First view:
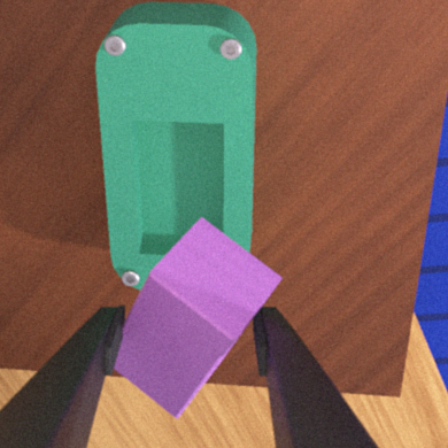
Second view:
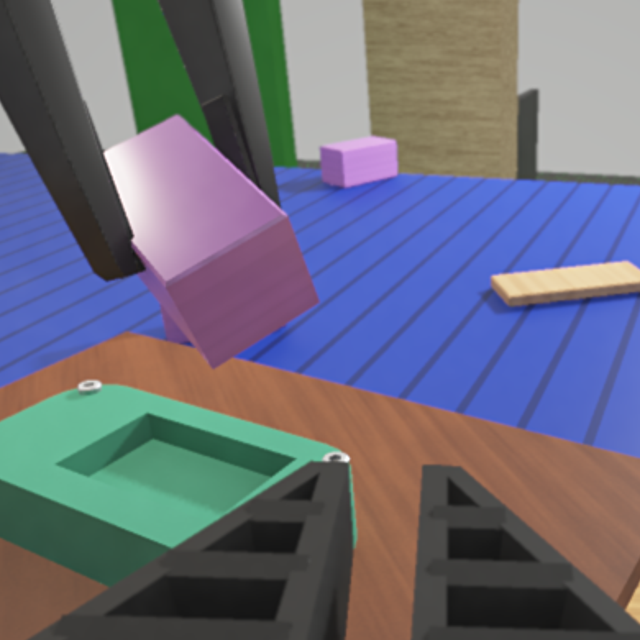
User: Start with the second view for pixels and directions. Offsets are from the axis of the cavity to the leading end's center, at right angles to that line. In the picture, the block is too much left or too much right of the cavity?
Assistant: Too much right
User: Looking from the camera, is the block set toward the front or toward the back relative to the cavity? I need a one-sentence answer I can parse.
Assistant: It is set toward the back.
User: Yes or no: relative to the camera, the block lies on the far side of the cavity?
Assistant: Yes
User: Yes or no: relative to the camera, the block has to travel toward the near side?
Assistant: Yes
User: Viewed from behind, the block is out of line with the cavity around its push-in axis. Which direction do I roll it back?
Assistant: Counterclockwise
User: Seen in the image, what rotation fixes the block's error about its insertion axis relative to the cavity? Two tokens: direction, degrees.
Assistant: anticlockwise 25
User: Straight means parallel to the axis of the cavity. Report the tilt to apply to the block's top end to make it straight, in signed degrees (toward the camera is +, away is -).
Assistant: -22°
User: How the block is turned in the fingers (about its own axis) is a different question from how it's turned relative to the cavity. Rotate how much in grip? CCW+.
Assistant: +22°
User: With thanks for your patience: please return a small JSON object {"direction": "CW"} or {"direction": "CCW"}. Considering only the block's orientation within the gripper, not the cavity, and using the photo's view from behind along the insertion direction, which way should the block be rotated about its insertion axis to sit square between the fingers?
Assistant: {"direction": "CCW"}
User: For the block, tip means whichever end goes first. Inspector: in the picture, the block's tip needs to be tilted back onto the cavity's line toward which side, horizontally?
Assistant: Left
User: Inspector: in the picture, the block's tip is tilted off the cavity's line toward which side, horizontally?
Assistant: Right
